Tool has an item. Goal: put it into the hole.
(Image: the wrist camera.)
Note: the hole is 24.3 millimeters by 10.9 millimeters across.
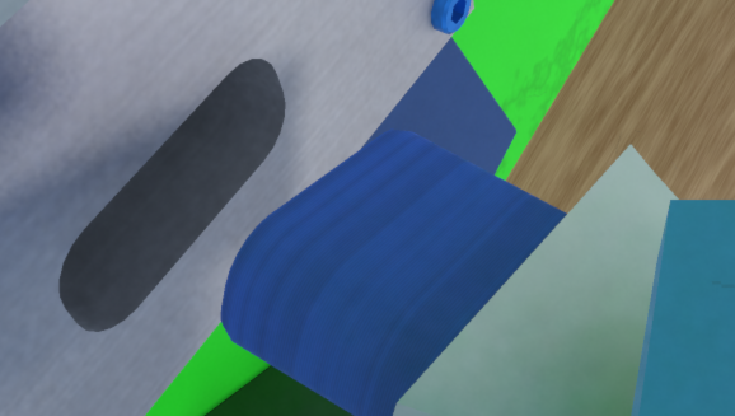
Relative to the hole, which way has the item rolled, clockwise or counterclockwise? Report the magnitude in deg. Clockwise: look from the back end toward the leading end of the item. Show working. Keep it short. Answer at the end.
Across its leading end, its midline runs from (307, 272) to (330, 170)
Matched to the hole, that would run from (324, 254) to (311, 189)
So it's rolled about 27° clockwise
Answer: Clockwise, 27°

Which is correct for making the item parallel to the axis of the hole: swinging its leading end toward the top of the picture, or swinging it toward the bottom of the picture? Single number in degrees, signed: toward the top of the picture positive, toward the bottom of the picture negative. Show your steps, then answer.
Leading end at (318, 223)
20 mm back along its center line: (546, 351)
If it were straight, that would be at (547, 335)
The difference has a component of 14.7 px toward the bottom of the picture
At about 14.18 px/mm, that's 14.7 / 14.18 = 1.0 mm
Its back end leans asin(1.0 / 20) = 3° that way, so its leading end points toward the top of the picture
Answer: -3

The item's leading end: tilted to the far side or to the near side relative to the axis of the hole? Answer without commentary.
Near side

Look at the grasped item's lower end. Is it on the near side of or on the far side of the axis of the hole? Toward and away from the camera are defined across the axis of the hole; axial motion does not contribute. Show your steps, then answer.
Leading end at (318, 223), hole at (182, 191)
Gap along the axis ≈ 9.5 mm
Pushed straight in, it lands at (222, 176)
Its miss has a component of 27.9 px to the far side
Scale that way ≈ 7.43 px/mm
Offset = 27.9 / 7.43 = 3.8 mm
Answer: Far side

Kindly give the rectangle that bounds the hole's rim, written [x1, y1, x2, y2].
[59, 58, 285, 330]

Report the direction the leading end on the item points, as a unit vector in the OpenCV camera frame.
[-0.86, -0.46, 0.23]
